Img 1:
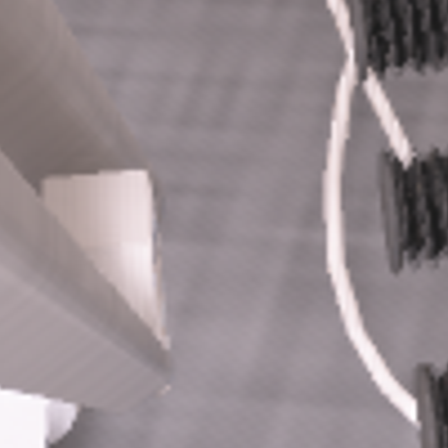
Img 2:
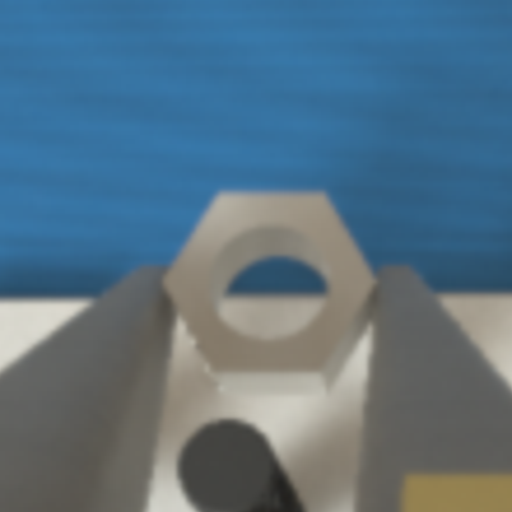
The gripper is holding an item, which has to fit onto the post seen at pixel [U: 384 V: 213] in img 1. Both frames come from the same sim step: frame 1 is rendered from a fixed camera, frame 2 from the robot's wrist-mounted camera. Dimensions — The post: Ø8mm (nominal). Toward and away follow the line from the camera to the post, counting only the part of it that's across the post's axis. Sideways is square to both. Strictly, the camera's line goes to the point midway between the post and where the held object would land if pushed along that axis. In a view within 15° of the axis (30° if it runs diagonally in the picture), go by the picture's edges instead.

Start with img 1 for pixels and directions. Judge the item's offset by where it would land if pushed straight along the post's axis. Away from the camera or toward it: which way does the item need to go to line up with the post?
toward

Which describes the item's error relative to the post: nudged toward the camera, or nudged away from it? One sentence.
It's nudged away from the camera.

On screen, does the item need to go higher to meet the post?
Yes
